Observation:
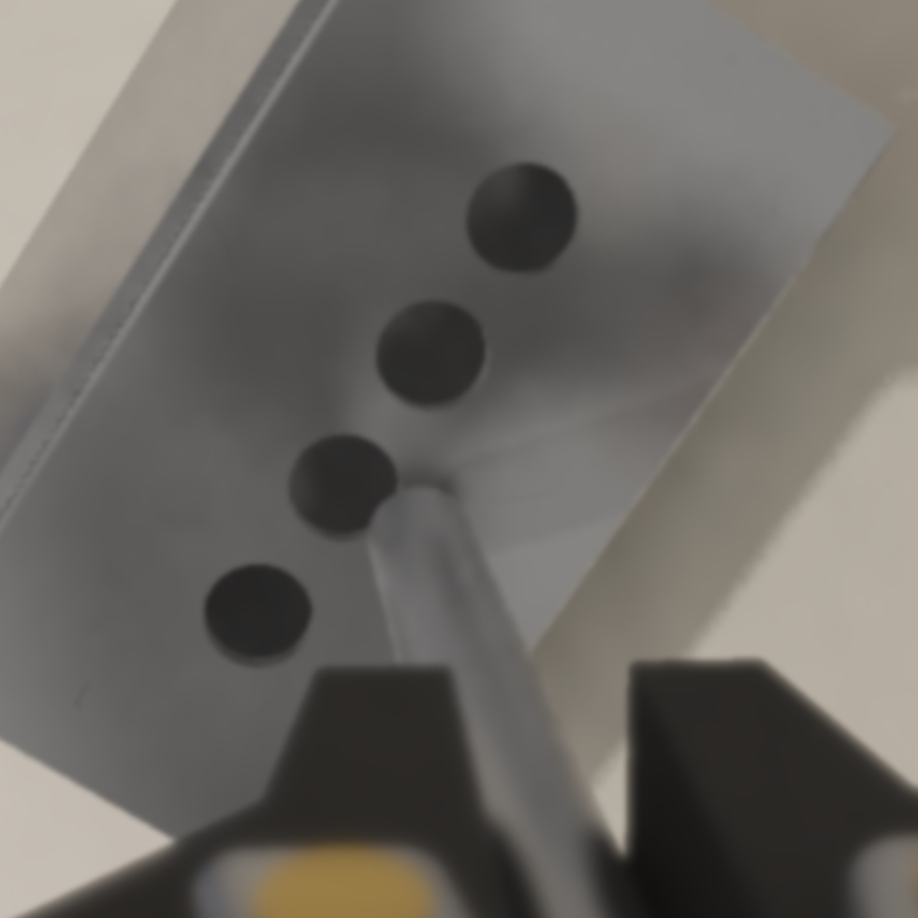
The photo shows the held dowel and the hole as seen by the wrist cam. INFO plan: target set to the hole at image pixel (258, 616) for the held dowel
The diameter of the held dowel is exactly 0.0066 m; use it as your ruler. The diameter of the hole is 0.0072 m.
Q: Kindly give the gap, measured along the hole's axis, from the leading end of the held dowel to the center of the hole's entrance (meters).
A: 0.0019 m
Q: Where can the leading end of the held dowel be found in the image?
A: (419, 536)
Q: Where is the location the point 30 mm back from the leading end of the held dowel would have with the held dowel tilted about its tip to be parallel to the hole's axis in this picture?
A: (480, 786)
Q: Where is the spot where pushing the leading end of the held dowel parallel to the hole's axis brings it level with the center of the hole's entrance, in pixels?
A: (417, 526)
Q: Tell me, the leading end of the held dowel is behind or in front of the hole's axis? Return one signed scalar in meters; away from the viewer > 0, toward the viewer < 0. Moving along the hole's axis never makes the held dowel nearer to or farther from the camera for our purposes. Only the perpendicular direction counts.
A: -0.0052
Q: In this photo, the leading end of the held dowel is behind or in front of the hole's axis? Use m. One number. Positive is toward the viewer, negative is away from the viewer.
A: +0.0052
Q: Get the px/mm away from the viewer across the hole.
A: 14.5
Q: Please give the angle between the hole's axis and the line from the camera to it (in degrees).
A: 24 degrees
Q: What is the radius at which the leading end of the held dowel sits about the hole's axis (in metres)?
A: 0.0120 m
